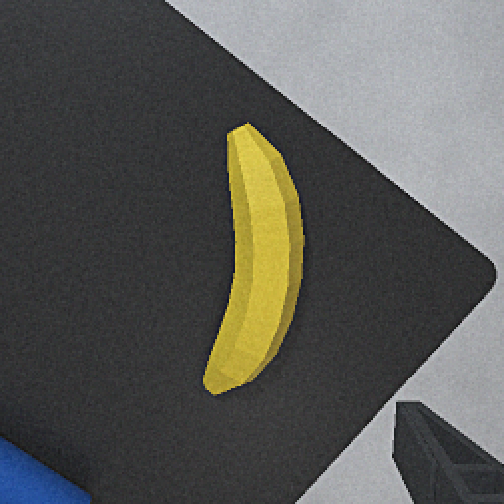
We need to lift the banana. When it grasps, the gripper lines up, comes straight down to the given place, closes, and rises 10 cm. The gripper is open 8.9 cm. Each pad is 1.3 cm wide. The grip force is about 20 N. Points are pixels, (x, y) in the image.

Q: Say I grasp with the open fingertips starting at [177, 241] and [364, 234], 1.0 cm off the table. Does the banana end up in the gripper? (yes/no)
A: yes
